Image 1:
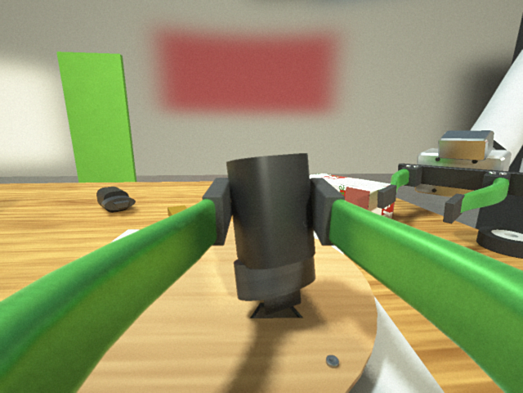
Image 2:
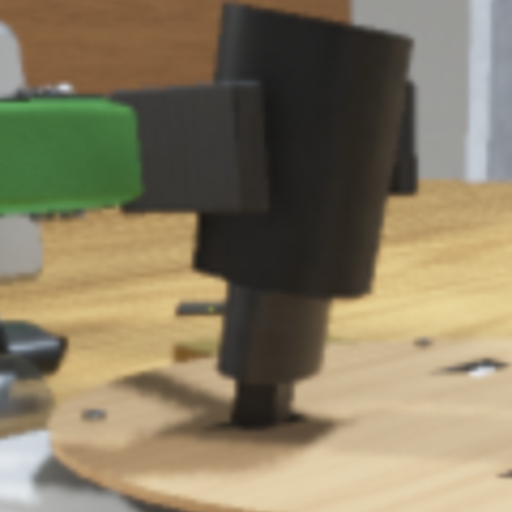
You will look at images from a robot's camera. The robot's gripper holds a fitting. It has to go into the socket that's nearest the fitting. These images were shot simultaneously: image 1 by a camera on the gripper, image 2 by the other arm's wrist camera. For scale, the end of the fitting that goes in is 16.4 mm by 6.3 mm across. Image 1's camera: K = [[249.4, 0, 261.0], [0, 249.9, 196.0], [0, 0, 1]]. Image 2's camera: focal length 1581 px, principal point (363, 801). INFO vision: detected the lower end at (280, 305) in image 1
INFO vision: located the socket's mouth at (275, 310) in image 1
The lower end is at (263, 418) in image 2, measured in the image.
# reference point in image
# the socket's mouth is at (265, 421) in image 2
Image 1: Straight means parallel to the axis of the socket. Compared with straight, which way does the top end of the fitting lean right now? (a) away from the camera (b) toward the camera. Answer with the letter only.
a
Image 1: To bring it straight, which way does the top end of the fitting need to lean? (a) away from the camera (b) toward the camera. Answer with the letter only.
b
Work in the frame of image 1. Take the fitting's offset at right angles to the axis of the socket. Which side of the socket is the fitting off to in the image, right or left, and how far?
Right, 1.9 mm
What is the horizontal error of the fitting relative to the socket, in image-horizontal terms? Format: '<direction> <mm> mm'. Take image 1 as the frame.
right 1.9 mm
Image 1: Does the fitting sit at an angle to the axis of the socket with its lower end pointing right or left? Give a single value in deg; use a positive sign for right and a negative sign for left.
7
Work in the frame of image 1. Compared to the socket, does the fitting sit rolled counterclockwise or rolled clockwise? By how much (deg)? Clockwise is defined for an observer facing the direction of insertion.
22° counterclockwise
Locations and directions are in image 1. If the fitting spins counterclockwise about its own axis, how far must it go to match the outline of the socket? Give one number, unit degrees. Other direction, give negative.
-22
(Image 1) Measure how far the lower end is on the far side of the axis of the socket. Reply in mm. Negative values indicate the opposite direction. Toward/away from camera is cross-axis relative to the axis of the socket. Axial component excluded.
1.5
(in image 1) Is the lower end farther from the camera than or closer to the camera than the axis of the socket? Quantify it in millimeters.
1.5 mm farther
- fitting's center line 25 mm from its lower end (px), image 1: (274, 247)
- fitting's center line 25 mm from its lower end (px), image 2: (285, 265)
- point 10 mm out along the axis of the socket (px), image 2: (263, 360)
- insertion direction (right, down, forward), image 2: [0.00, 0.91, 0.42]
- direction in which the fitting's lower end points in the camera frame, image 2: [-0.17, 0.90, 0.41]
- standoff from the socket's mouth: 0.9 mm
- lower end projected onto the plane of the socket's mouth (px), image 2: (263, 424)
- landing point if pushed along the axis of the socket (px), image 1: (280, 307)
